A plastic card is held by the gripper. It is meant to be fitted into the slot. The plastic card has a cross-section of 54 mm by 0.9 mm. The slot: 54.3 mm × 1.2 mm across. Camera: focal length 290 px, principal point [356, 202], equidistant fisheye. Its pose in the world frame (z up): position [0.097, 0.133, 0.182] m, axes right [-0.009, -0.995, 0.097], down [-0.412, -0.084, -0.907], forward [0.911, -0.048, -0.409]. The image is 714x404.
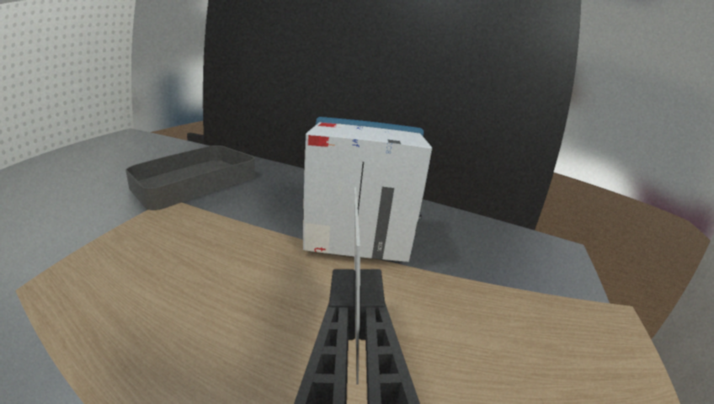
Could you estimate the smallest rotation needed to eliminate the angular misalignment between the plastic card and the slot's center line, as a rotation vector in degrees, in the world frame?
[-1, -11, -3]
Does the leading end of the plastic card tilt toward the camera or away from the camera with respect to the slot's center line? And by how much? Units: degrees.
away, 11°
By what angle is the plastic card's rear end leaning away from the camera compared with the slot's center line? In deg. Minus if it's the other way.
-11
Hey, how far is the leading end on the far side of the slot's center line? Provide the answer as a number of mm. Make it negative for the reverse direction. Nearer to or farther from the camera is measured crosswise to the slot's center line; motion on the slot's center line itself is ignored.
0.0
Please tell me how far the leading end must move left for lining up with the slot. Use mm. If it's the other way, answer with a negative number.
-0.1
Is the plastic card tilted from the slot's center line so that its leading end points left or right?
left
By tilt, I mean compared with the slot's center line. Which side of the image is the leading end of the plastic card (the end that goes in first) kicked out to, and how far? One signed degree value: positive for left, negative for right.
3°
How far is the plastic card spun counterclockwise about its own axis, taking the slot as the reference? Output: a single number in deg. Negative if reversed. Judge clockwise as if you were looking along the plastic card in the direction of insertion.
+6
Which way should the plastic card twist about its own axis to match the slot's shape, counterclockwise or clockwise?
clockwise
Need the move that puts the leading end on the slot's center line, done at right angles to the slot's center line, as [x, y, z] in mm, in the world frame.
[0.0, -0.1, 0.0]
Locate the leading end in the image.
[355, 233]
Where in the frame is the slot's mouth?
[359, 196]
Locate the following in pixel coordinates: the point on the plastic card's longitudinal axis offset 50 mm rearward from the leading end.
[356, 273]
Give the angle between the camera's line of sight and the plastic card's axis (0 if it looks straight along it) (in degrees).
19°
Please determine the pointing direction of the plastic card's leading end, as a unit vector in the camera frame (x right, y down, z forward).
[-0.02, -0.23, 0.97]
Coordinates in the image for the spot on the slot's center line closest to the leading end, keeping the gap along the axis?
[355, 233]
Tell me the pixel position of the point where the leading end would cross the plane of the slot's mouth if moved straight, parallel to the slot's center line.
[359, 196]
